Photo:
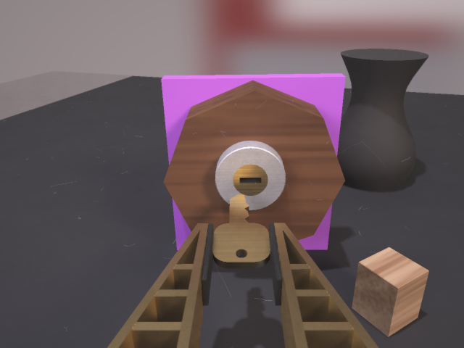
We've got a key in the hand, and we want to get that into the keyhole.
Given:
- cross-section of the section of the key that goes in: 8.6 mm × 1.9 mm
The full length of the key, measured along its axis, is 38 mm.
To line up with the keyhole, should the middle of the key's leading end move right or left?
right
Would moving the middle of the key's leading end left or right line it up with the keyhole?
right
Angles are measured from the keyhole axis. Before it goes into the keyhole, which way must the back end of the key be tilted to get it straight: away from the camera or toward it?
The back end must be tilted 8° toward the camera.
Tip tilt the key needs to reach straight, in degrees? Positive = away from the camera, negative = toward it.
+8°
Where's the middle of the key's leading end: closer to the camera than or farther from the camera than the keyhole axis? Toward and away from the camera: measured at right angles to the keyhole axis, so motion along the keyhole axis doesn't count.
farther
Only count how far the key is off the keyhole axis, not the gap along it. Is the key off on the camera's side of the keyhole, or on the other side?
the other side
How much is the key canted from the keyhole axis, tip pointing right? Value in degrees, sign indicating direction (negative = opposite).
0
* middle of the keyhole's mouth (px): (250, 180)
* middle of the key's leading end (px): (240, 196)
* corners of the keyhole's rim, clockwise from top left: (239, 177), (261, 177), (261, 182), (239, 183)
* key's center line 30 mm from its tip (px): (241, 248)
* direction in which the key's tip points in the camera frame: [0.01, -0.55, 0.84]
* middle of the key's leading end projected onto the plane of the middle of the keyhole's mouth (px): (240, 189)
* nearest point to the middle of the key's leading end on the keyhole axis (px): (250, 187)
